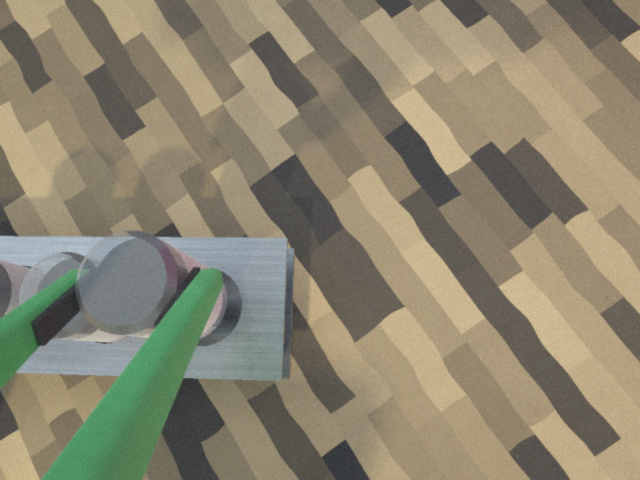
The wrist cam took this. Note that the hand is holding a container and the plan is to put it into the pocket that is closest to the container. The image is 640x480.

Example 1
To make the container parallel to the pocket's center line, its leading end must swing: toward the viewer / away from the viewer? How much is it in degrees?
0°
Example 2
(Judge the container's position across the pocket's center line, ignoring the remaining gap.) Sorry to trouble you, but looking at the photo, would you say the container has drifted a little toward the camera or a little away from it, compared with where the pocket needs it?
away
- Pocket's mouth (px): (203,306)
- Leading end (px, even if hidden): (190,301)
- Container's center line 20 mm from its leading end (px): (168,294)
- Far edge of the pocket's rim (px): (168,294)
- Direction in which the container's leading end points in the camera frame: [0.08, 0.22, 0.97]
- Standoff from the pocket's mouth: 6.5 mm
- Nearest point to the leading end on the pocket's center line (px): (197,304)
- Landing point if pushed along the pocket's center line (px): (196,303)
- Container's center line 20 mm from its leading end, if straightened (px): (168,294)
